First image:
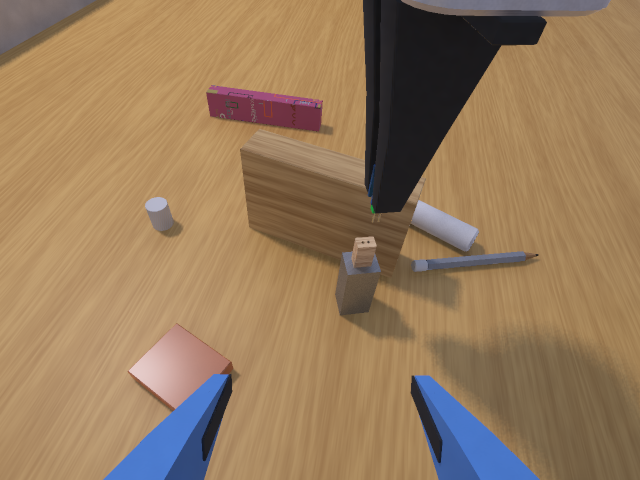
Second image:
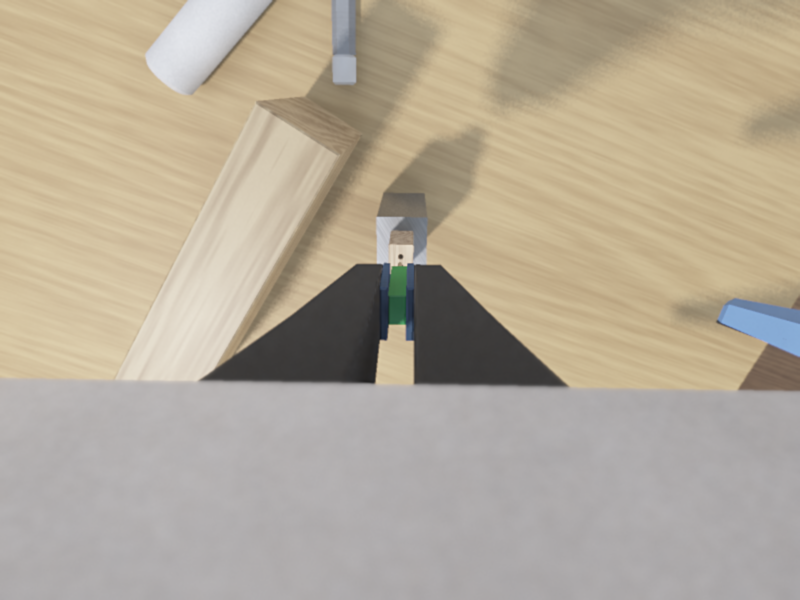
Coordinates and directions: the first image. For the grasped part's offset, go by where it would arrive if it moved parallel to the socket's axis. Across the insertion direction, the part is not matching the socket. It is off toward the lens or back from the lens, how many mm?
Back from the lens, 1 mm.
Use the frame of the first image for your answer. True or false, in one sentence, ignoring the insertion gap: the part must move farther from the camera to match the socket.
False, it must not move farther from the camera.
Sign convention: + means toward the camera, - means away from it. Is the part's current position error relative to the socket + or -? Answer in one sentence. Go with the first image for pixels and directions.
The error is -.
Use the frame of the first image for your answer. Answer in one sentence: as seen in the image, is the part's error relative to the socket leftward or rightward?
Its error is rightward.
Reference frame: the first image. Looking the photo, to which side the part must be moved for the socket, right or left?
Left
